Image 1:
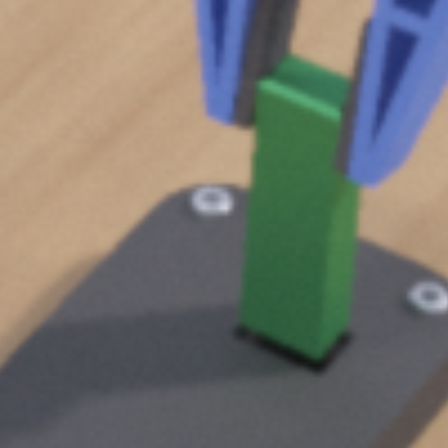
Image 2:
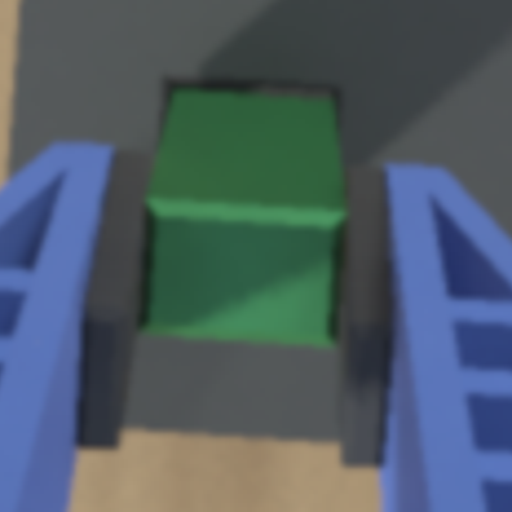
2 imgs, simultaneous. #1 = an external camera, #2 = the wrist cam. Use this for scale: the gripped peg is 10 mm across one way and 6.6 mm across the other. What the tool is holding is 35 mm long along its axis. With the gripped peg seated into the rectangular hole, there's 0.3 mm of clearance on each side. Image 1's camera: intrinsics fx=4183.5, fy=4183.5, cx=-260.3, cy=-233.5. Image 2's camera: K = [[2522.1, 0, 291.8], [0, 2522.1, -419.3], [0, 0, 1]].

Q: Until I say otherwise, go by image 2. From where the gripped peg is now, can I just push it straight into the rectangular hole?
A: Yes. It's lined up and straight, so push it straight in.
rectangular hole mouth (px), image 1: [293, 335]
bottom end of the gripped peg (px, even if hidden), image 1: [292, 327]
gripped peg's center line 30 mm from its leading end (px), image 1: [311, 120]
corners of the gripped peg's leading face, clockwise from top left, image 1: [270, 298], [339, 329], [315, 357], [246, 325]
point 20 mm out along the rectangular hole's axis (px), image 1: [306, 198]
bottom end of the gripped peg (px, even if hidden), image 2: [250, 146]
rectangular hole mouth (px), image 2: [248, 143]
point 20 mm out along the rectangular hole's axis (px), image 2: [243, 210]
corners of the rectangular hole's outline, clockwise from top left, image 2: [169, 81], [334, 92], [327, 205], [161, 194]
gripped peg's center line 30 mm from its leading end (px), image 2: [243, 251]
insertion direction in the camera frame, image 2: [0.00, 0.04, 1.00]
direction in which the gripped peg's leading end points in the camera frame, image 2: [0.00, 0.04, 1.00]
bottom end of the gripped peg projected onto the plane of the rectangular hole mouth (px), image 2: [250, 142]
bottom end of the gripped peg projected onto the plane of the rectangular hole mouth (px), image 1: [292, 335]

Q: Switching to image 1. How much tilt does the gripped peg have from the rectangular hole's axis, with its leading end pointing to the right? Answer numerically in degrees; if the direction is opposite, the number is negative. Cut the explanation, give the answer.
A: 0
